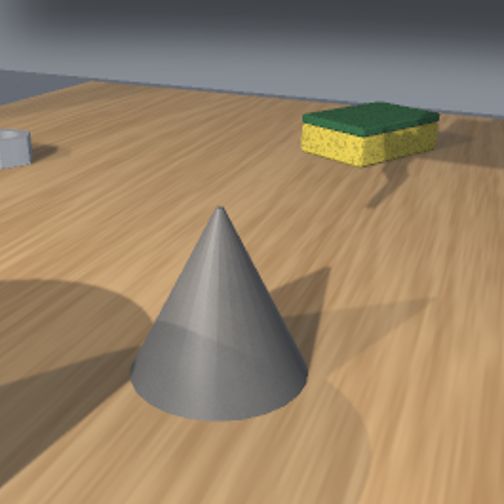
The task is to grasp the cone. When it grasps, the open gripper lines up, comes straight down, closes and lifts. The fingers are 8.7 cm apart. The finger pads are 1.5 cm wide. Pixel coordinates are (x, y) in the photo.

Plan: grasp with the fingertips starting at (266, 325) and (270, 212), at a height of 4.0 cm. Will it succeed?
No
